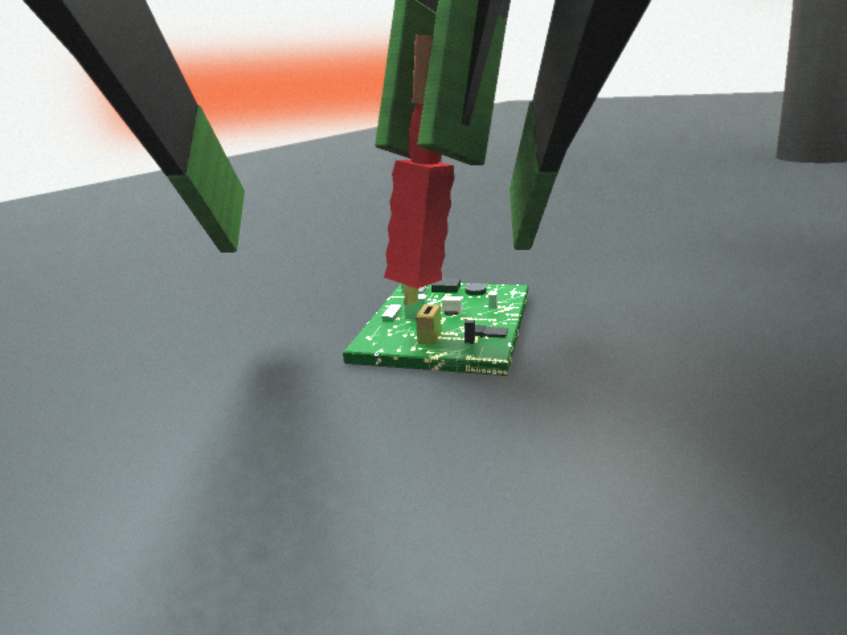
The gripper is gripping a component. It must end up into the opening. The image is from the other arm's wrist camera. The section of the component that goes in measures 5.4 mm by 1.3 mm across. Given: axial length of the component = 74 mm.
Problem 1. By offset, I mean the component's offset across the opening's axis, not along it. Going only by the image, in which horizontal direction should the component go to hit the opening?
Rightward
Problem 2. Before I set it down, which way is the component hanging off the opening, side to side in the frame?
Left
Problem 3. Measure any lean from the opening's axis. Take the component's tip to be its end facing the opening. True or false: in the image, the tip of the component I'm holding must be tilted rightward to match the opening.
True
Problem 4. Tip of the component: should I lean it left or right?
Right.
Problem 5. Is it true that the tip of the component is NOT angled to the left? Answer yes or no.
no
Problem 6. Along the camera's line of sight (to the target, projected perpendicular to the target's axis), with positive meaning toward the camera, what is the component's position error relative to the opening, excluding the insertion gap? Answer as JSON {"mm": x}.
{"mm": -5.2}
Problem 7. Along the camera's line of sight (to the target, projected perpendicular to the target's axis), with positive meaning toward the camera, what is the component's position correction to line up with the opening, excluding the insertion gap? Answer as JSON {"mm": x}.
{"mm": 5.2}
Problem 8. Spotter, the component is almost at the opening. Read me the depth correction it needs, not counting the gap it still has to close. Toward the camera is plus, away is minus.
+5.2 mm
